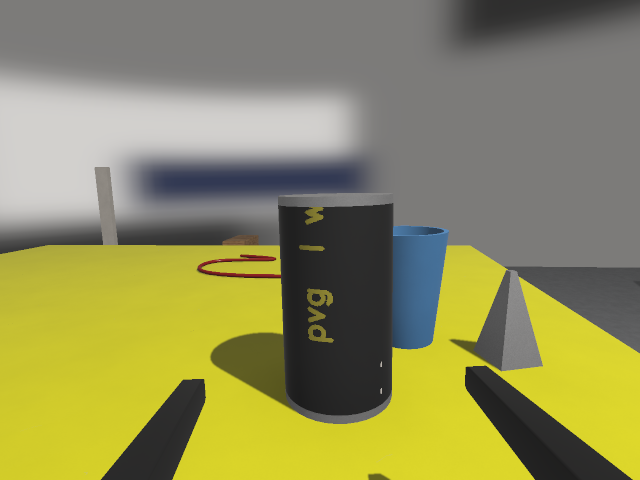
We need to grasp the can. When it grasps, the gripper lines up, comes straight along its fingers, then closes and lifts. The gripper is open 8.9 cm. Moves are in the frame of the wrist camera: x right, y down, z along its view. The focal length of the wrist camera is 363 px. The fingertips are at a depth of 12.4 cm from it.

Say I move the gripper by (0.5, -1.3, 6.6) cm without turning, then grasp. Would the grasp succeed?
No.

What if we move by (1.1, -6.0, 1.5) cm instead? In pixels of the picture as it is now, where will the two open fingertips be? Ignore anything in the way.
(247, 213) and (478, 207)

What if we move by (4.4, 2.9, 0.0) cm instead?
(335, 475) and (591, 460)

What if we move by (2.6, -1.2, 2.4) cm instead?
(289, 335) and (505, 326)
